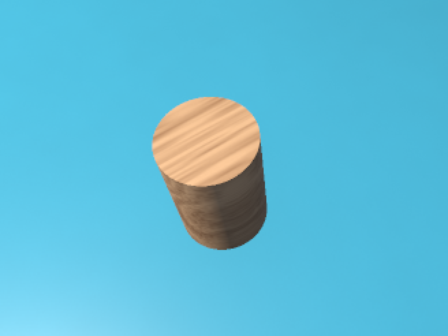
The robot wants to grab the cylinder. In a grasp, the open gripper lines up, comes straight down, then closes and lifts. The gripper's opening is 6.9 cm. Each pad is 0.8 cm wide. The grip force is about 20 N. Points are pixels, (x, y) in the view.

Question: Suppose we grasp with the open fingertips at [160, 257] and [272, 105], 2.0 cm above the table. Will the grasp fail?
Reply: No
